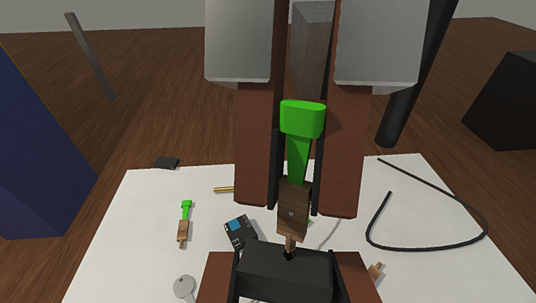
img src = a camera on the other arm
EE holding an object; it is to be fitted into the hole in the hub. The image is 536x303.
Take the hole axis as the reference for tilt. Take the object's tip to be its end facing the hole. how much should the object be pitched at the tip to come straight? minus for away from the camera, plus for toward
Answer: +3.8°
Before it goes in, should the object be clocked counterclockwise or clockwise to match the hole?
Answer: counterclockwise
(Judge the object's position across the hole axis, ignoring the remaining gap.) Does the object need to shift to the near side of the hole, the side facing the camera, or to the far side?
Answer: near
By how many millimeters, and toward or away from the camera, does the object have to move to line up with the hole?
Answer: 1.6 mm toward the camera.
